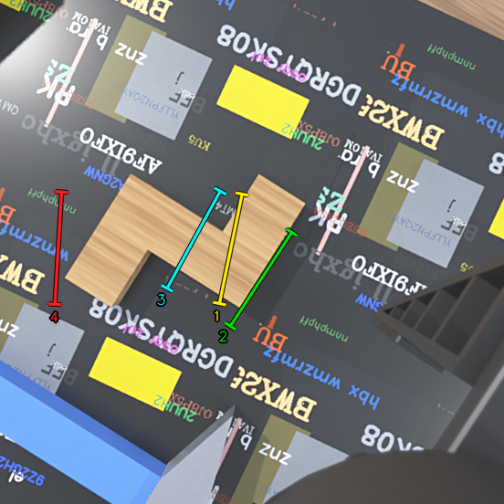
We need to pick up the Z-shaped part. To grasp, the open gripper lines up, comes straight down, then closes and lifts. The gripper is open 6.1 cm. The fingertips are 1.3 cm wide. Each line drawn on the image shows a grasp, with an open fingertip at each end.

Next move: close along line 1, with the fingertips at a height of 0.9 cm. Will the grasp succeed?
No
